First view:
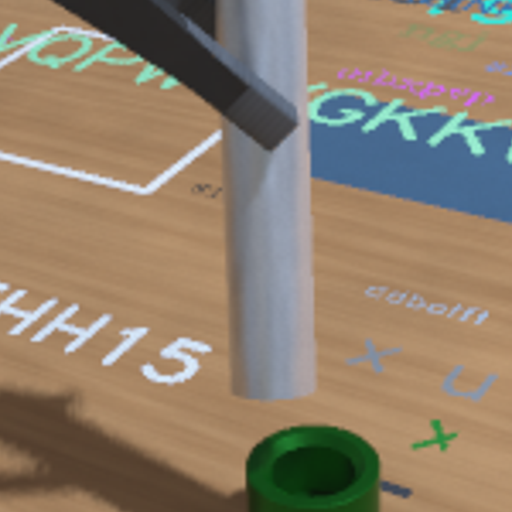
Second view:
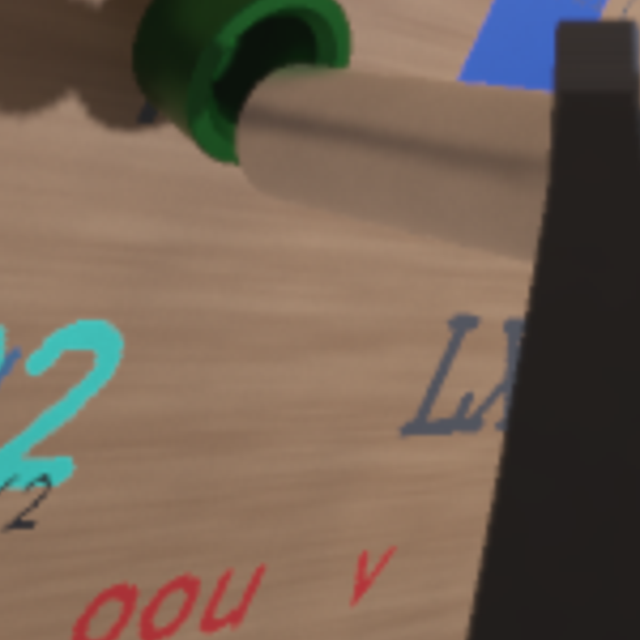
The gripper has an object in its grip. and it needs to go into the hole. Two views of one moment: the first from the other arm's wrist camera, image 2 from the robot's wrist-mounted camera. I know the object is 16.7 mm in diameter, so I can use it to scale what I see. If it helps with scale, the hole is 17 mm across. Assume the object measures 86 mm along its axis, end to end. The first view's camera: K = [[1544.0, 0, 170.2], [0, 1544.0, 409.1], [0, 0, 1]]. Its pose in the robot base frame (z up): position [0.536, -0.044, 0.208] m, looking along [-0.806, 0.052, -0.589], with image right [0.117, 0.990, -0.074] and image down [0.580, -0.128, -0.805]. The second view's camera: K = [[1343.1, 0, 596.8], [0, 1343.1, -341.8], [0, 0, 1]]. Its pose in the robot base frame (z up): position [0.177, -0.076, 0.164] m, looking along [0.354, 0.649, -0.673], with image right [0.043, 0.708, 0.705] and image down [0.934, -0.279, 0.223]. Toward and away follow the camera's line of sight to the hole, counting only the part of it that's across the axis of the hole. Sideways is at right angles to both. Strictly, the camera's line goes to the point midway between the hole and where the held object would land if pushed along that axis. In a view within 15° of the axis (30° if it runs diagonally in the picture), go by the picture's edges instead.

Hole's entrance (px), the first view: (312, 463)
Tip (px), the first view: (273, 390)
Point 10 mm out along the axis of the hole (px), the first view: (311, 423)
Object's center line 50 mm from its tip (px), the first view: (264, 130)
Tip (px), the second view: (295, 131)
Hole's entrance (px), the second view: (274, 76)
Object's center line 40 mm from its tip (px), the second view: (487, 165)
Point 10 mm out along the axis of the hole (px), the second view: (314, 108)
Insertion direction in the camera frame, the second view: [-0.70, -0.22, 0.67]
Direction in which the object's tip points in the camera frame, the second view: [-0.68, 0.16, 0.71]
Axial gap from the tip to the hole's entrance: 16.5 mm
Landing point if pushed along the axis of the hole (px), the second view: (229, 76)
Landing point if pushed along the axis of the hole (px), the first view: (276, 456)
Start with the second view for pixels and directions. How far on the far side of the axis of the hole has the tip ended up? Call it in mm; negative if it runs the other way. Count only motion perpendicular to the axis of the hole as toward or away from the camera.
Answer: -6.8
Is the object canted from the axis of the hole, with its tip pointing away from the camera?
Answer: Yes
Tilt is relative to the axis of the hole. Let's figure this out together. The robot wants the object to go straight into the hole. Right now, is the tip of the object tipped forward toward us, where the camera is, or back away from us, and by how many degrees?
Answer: Back away from us, 17 degrees.
